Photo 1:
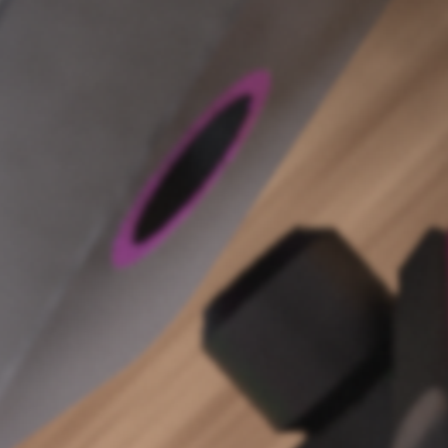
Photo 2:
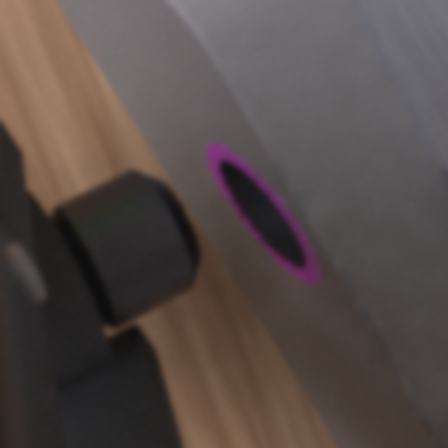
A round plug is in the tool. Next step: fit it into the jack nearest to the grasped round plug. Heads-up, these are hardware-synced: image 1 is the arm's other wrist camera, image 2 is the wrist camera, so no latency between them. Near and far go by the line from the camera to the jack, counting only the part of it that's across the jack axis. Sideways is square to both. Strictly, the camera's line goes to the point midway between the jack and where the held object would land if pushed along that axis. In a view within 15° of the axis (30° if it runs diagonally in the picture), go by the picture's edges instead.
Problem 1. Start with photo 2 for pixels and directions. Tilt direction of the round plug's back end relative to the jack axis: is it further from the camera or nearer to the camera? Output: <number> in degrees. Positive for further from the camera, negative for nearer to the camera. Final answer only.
-5
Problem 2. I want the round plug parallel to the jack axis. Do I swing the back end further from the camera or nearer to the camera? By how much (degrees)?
Further, 5°
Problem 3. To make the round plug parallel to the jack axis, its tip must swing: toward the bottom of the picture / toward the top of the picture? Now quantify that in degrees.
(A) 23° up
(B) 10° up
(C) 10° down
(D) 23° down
B
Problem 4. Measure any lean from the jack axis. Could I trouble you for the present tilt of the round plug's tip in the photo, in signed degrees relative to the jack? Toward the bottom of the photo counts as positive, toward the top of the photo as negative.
+10°
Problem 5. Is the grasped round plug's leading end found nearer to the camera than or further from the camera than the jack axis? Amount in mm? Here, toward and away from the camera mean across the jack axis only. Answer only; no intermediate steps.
0 mm
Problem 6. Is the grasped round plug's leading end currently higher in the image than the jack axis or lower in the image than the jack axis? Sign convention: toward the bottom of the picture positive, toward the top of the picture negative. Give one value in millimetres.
-5
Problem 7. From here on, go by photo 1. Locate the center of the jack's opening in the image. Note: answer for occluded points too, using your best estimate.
[192, 170]
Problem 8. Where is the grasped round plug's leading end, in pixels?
[249, 267]
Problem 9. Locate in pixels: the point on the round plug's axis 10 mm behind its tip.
[329, 356]
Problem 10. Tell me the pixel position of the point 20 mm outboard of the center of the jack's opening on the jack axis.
[385, 321]
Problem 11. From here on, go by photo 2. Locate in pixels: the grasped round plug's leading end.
[177, 221]
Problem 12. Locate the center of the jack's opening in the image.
[262, 214]
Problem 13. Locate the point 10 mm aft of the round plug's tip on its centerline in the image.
[98, 261]
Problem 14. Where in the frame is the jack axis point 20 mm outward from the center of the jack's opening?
[120, 322]
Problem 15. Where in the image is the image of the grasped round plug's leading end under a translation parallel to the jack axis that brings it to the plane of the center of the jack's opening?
[233, 178]
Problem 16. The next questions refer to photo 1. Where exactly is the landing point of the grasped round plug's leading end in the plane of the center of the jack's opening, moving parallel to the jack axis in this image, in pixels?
[175, 208]
